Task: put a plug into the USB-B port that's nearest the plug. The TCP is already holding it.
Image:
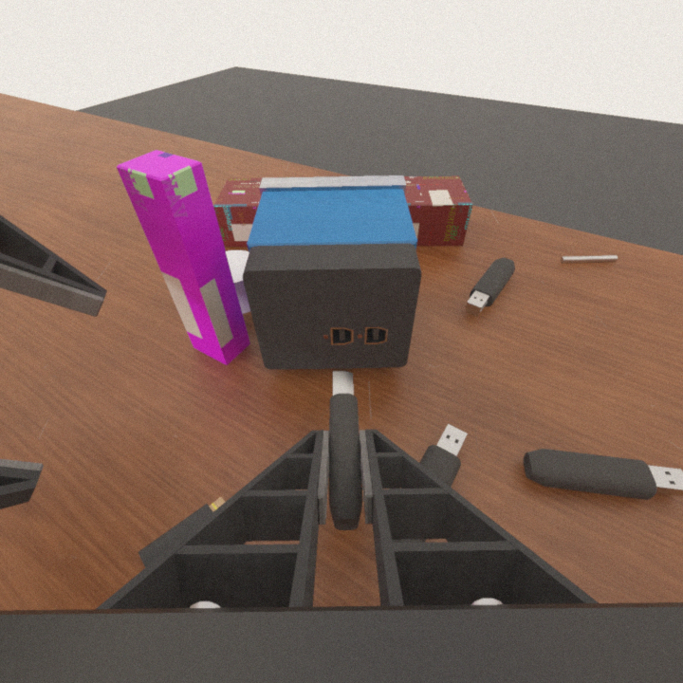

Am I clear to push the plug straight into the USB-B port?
Yes. It's lined up and straight, so slide it straight in.
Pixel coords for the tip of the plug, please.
(342, 377)
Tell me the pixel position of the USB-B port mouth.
(342, 336)
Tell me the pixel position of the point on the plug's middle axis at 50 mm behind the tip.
(346, 512)
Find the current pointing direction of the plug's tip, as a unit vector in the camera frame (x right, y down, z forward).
[-0.01, -0.72, 0.70]
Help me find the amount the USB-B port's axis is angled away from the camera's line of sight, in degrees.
45°
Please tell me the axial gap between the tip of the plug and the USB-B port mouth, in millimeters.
22 mm
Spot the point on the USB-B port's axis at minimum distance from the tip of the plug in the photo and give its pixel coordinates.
(342, 377)
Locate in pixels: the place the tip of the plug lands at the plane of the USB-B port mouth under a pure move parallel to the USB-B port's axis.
(342, 336)
